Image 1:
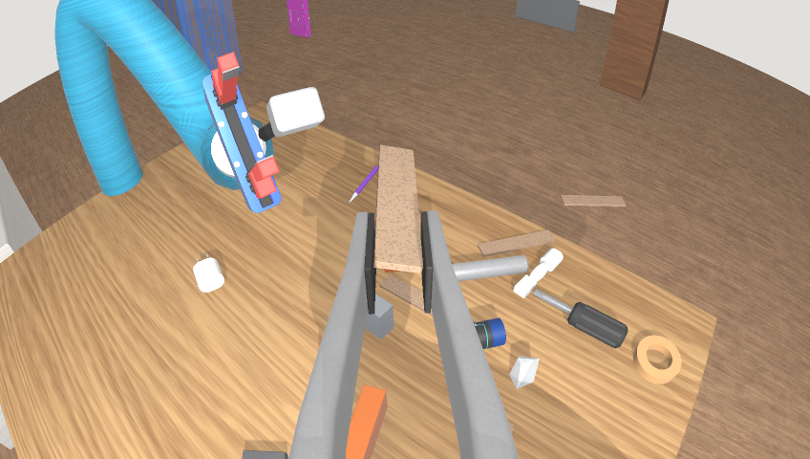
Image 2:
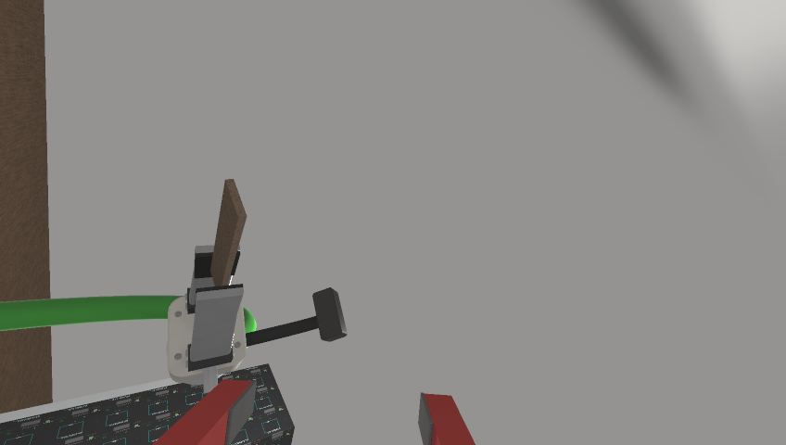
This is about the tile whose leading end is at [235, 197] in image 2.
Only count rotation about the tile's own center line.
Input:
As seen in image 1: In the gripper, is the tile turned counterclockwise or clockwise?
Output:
Clockwise
